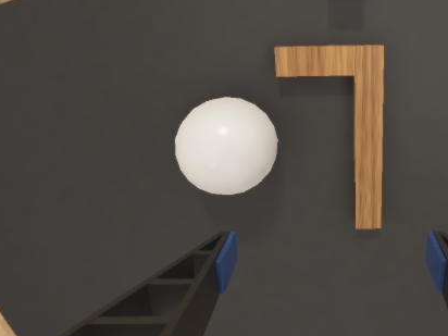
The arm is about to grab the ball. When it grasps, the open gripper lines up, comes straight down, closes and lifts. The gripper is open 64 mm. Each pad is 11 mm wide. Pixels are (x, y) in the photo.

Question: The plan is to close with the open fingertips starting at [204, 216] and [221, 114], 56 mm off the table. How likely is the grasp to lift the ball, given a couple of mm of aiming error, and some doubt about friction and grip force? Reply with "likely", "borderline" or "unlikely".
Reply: unlikely
